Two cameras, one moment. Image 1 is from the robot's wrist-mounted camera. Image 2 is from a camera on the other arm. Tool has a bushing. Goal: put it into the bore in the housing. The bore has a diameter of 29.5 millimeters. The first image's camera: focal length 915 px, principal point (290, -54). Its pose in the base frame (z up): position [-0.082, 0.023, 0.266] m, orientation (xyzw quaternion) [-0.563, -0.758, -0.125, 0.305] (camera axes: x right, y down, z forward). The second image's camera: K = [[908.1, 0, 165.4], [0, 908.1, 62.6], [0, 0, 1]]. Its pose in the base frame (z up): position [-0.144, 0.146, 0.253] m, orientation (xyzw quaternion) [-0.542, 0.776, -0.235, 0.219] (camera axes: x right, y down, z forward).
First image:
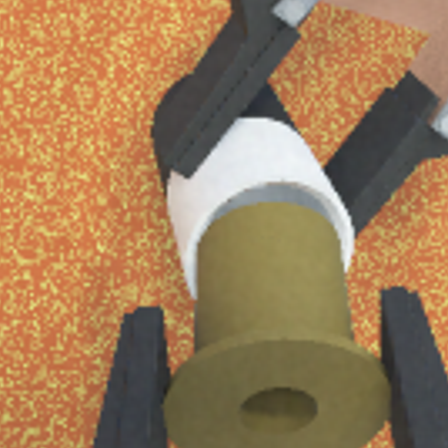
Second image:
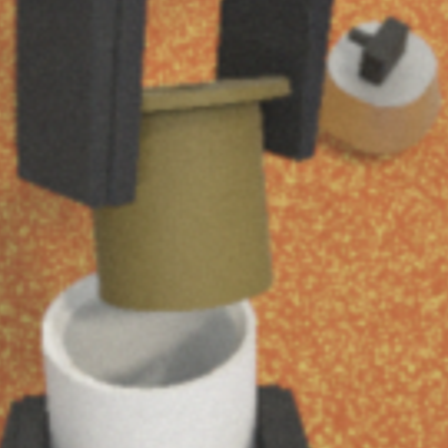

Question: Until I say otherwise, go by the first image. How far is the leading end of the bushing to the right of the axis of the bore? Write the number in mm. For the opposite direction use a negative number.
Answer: -0.2
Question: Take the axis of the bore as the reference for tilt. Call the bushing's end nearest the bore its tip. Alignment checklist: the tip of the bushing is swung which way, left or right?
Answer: right
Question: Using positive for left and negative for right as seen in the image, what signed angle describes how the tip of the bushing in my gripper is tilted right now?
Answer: -15°
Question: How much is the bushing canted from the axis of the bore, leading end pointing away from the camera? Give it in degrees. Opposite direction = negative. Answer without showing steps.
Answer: -13
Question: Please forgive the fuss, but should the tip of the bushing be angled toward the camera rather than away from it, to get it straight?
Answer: No
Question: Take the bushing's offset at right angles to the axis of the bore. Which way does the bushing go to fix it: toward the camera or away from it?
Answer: Away from the camera, 7.1 mm.
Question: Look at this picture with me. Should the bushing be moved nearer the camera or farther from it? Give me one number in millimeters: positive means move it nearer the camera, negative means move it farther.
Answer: -7.1 mm
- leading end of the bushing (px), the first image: (269, 252)
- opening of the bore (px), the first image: (270, 254)
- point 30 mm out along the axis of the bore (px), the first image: (310, 350)
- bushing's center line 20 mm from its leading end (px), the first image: (274, 345)
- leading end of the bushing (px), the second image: (185, 286)
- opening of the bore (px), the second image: (149, 321)
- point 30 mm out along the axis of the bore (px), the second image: (143, 163)
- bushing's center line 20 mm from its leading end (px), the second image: (175, 164)
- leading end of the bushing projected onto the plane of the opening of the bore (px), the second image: (186, 332)
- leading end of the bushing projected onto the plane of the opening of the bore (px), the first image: (258, 227)
